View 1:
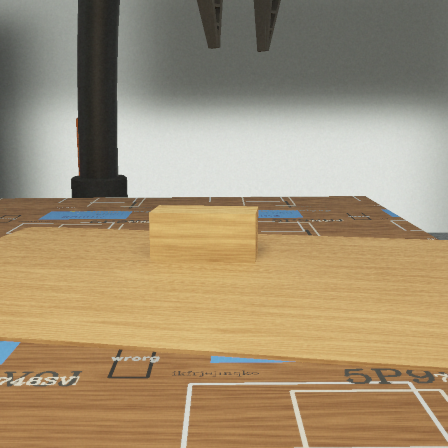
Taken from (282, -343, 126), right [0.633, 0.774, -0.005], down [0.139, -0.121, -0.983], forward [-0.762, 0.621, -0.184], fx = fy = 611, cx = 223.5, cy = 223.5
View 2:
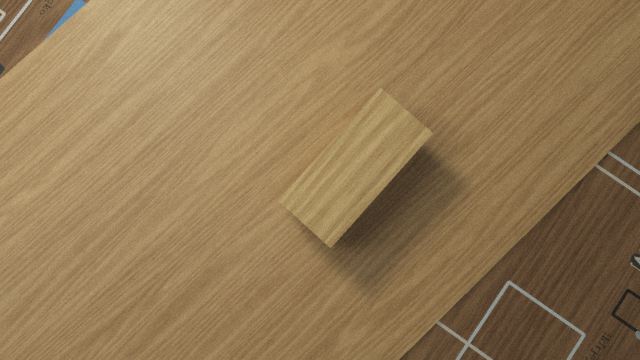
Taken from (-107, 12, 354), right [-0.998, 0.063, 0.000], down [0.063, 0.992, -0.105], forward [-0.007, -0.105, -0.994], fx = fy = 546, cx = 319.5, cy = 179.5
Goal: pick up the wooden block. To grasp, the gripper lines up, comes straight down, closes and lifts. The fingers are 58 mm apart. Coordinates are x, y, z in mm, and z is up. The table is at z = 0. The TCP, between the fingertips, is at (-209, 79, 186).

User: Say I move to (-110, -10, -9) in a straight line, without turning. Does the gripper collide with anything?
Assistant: Yes
